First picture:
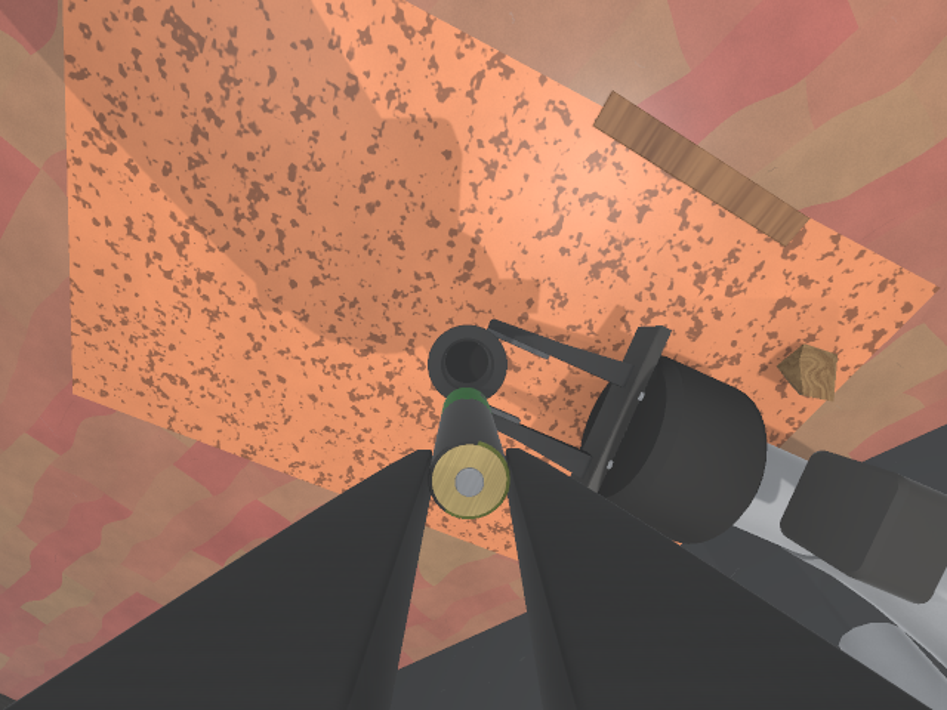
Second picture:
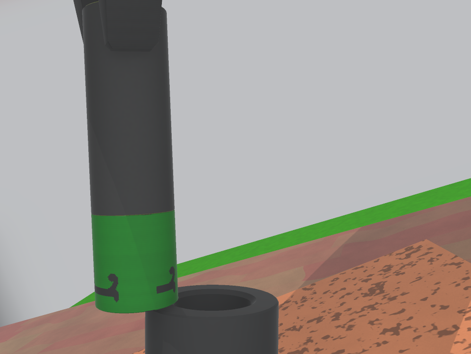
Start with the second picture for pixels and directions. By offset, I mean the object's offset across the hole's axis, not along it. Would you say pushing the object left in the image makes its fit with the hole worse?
Yes

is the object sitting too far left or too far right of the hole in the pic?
too far left

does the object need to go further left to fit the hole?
no

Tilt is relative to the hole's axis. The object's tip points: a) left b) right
b

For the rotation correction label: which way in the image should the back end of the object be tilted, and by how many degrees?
Right, 3°

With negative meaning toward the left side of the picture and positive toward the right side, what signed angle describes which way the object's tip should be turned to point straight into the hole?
-3°

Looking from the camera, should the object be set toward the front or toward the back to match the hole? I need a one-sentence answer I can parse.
It should be set toward the back.
